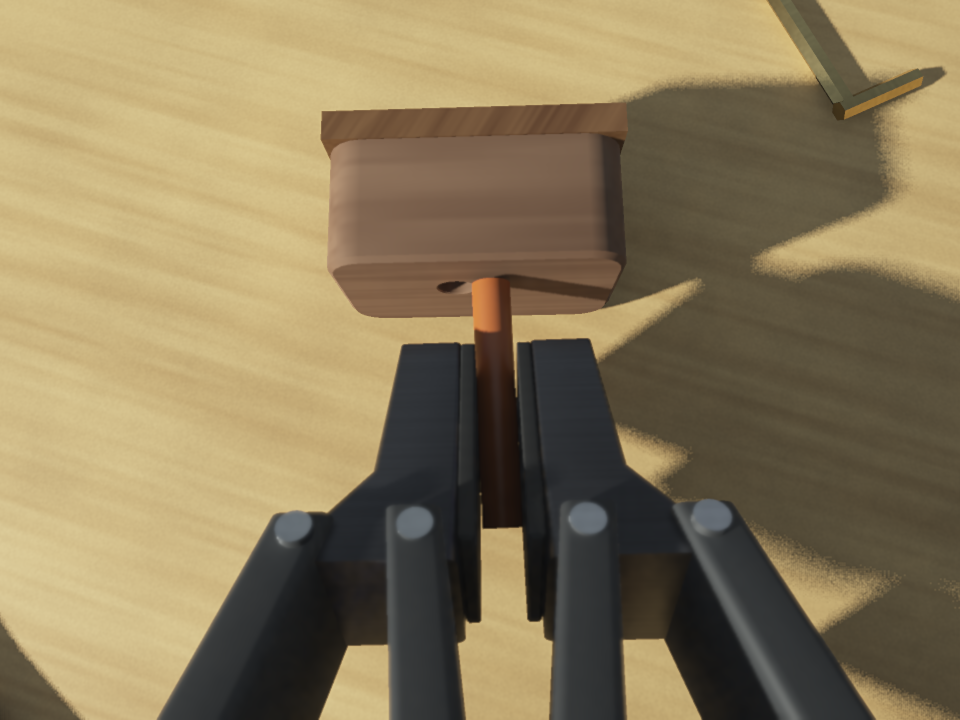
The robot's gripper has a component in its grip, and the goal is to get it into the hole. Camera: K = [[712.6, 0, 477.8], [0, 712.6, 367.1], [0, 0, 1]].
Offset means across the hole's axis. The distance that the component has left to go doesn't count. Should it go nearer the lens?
No

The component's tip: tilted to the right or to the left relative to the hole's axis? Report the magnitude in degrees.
2° left
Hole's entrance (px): (456, 287)
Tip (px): (490, 284)
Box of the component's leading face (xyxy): [471, 277, 509, 290]
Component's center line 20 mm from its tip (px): (496, 396)
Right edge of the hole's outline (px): (475, 287)
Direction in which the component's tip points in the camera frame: [-0.04, -0.98, 0.21]
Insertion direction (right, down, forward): [-0.01, -0.98, 0.21]
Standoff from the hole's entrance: 1 mm
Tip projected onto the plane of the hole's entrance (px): (490, 278)
